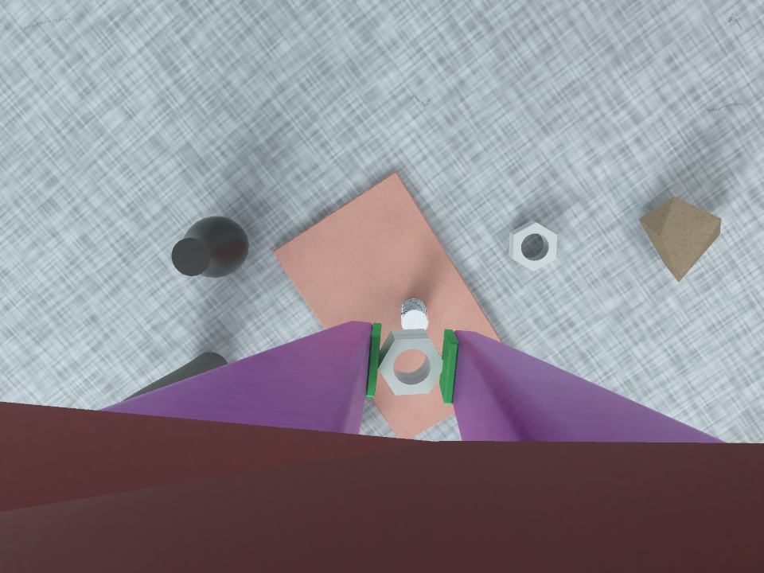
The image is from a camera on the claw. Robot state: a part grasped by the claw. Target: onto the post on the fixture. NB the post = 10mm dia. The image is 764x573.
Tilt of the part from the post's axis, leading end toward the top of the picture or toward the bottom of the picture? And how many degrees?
3° up
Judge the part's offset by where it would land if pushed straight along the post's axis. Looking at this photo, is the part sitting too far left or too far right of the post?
It's sitting too far left.
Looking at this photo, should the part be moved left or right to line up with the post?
It should be moved right.
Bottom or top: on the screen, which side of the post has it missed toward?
top
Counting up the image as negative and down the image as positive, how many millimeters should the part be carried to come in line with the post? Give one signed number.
+2 mm
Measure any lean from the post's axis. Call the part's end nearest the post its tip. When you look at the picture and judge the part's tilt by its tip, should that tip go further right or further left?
The tip should go further right.
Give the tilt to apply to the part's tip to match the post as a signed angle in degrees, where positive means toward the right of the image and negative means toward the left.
+7°
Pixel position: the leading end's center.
(407, 355)
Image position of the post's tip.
(414, 322)
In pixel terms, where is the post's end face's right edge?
(428, 322)
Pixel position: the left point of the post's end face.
(401, 322)
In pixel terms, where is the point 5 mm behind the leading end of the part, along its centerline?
(410, 362)
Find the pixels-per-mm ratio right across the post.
2.8
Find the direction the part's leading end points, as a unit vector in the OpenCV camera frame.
[-0.10, -0.24, 0.97]
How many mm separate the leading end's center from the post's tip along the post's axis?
Unclear from nearly end-on: about 30 to 52 mm. A look from the side would settle it.
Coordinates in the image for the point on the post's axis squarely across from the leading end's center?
(418, 361)
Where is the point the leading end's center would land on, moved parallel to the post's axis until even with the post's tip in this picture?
(406, 317)
